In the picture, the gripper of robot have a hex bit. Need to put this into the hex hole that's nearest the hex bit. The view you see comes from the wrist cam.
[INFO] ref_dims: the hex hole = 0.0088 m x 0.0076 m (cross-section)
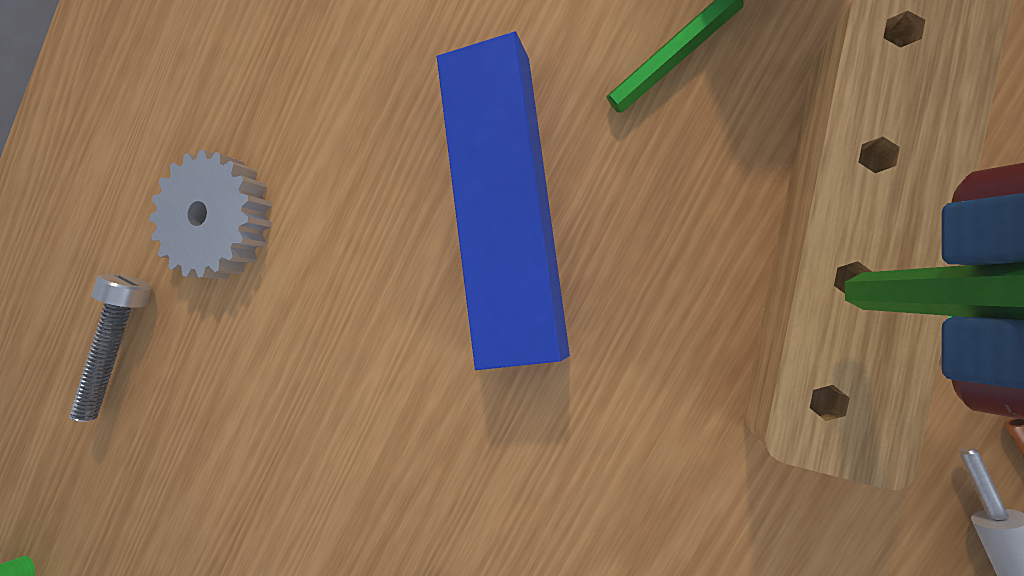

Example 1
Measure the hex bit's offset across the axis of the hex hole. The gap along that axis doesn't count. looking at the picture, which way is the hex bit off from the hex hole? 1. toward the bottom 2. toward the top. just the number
1
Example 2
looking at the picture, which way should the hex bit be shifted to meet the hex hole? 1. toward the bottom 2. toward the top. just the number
2
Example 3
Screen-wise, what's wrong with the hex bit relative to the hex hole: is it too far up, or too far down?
It's too far down on the screen.
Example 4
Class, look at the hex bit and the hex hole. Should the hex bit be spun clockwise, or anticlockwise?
clockwise
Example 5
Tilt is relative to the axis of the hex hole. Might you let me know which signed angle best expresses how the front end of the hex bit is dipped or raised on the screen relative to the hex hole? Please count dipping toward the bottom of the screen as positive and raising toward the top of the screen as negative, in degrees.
-2.7°
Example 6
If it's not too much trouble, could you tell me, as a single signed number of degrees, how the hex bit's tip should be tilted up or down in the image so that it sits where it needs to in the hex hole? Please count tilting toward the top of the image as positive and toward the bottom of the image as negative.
-2.7°
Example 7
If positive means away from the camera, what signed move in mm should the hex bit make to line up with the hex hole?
+3.1 mm
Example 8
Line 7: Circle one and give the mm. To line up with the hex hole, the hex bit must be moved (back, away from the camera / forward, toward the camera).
Back, away from the camera, 3.1 mm
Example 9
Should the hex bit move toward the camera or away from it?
away
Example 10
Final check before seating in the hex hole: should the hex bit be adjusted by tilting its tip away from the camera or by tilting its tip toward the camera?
It should be adjusted by tilting its tip 5.4° away from the camera.
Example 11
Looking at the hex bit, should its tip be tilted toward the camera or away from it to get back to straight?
away
